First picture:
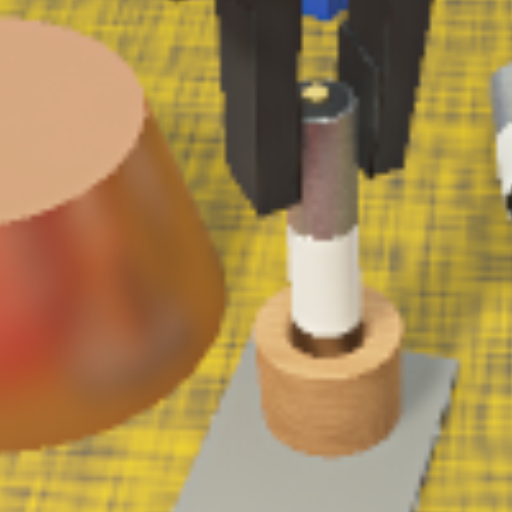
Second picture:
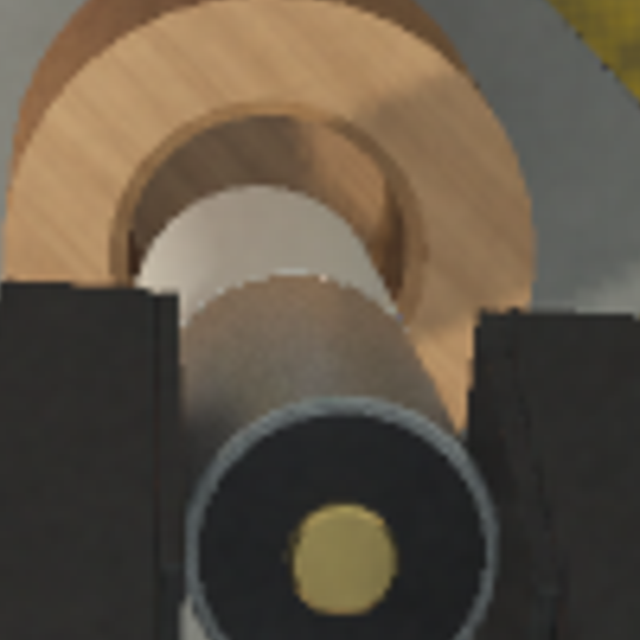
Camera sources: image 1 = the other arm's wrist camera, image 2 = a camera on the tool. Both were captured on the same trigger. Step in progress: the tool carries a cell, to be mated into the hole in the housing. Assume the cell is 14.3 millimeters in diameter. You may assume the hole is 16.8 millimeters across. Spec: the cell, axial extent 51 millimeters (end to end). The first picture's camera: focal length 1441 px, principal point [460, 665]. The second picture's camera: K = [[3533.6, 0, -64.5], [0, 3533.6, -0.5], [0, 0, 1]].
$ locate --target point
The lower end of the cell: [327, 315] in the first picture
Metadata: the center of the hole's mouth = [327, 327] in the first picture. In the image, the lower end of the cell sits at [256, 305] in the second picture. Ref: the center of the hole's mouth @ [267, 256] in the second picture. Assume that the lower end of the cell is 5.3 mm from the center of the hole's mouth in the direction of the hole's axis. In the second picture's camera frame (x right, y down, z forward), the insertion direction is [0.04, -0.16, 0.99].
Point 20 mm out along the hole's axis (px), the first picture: [322, 252]
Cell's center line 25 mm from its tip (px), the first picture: [322, 214]
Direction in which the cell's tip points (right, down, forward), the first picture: [-0.04, 0.60, 0.80]
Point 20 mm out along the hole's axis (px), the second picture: [286, 342]
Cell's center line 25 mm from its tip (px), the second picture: [293, 412]
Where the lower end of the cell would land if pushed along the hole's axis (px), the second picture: [252, 283]
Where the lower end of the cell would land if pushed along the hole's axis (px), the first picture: [328, 334]
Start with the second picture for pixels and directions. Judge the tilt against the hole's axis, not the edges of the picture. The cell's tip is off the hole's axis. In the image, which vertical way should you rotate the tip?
Up
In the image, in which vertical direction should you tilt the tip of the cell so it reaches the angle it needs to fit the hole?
Up
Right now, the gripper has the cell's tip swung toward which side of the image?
Left
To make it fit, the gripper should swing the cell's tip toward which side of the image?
Right
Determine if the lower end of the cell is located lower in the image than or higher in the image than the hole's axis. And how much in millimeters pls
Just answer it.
Lower, 1.7 mm
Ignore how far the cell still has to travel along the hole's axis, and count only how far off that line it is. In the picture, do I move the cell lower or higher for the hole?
Move it higher in the picture.
